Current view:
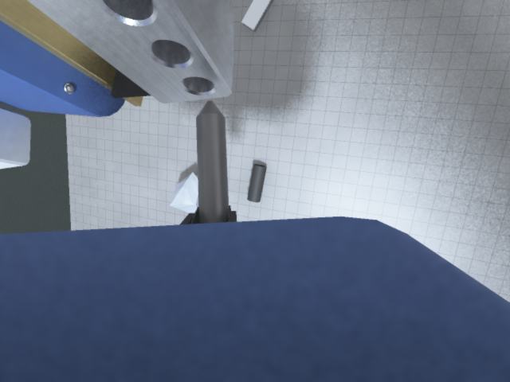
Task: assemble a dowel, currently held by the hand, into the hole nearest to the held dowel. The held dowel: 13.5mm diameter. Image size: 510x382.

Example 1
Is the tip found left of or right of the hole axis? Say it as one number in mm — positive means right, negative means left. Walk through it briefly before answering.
Tip at x=210, y=101, hole at x=198, y=86
Gap along the axis ≈ 6.2 mm
Pushed straight in, it lands at x=210, y=89
Its miss has a component of 12.2 px right
Scale that way ≈ 2.19 px/mm
Offset = 12.2 / 2.19 = 5.6 mm
Answer: +5.6

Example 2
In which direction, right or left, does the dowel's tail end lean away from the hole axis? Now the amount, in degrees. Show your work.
Tip at x=210, y=101
50 mm back along its center line: x=213, y=208
If it were straight, that would be at x=205, y=208
The difference has a component of 8.2 px right
At about 2.27 px/mm, that's 8.2 / 2.27 = 3.6 mm
Its tail end leans asin(3.6 / 50) = 4° that way, so its tip points left
Answer: 4° right

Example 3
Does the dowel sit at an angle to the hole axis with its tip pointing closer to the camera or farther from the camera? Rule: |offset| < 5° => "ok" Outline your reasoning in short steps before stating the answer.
If it were straight, the dowel would be seen about 64° from end-on
It's seen about 66° from end-on
Its tail end leans 66 - 64 = 2° farther from the camera, so its tip points closer to the camera
Answer: ok
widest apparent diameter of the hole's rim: 31 px
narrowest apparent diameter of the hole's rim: 15 px
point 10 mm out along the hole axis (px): x=197, y=107
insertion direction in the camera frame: [0.01, -0.99, 0.14]
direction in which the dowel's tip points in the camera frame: [-0.05, -0.99, 0.09]
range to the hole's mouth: 12.7 cm
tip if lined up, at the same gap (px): x=198, y=99
